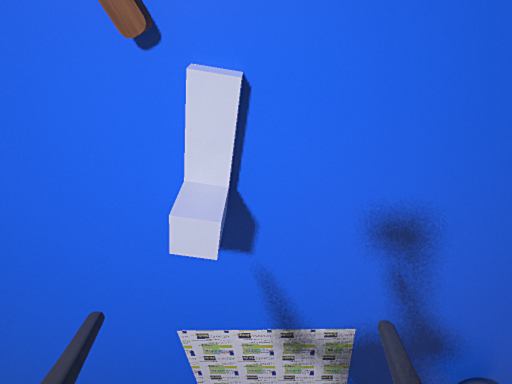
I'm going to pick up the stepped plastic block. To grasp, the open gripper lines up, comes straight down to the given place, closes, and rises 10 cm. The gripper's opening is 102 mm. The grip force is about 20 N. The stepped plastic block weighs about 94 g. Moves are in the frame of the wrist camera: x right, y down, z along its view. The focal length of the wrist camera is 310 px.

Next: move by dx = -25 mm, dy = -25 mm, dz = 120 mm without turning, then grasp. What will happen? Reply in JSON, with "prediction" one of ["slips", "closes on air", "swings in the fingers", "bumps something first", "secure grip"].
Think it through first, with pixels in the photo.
Open fingertips: (148, 219) and (282, 222)
Their height above the table: 30 mm
Way in: clear.
The fingers overlap it by 26 mm from their tips.
Width at the pads: 34 mm
Once gripped, the pads press on it head-on.
Weight: about 94 g
Center of mass: (205, 184), 27 mm horizontally from the middle of where it's gripped
The pads can hold that.
Answer: {"prediction": "secure grip"}

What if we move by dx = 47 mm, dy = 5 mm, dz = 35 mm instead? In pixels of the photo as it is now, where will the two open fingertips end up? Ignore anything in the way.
(234, 297) and (447, 304)

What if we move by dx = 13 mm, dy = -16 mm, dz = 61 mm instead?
(179, 244) and (358, 248)

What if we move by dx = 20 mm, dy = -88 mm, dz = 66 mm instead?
(192, 121) and (367, 122)

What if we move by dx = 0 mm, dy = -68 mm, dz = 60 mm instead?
(155, 154) and (335, 156)

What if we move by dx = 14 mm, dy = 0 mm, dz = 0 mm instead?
(141, 315) and (416, 324)

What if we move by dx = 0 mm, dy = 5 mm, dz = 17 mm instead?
(123, 311) and (362, 319)

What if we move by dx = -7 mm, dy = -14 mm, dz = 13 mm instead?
(103, 268) and (348, 274)
